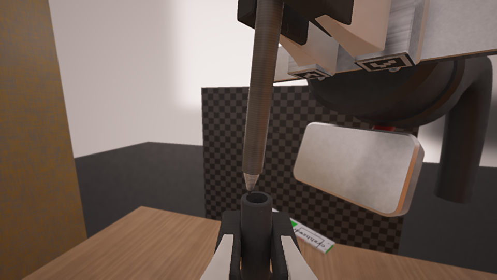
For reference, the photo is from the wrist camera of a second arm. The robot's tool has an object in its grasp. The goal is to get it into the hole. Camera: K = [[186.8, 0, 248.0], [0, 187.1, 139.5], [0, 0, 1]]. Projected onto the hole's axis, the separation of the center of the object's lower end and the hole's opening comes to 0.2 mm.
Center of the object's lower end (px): (249, 195)
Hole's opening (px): (256, 197)
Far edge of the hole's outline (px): (256, 192)
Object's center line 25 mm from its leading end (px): (256, 133)
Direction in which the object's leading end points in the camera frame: [-0.10, 0.95, 0.30]
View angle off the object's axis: 57°
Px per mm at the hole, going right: 2.6
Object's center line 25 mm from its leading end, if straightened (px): (249, 131)
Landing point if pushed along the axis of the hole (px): (249, 195)
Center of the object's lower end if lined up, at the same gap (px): (256, 197)

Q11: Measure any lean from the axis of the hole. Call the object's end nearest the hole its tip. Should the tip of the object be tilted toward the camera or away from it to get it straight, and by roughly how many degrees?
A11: Toward the camera, 7°

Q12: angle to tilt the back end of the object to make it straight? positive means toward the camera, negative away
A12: -7°

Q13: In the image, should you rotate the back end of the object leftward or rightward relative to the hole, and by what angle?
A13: Leftward, 5°

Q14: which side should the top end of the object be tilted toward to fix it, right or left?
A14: left

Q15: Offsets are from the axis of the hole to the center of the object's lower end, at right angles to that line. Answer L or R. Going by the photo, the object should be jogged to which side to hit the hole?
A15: R

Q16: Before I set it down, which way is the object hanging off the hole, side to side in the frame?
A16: Left

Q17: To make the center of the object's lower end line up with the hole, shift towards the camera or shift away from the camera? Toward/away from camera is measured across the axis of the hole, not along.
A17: Towards

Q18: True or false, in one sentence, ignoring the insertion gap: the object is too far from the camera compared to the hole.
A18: True, it is too far from the camera.
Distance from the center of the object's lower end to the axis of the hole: 3 mm
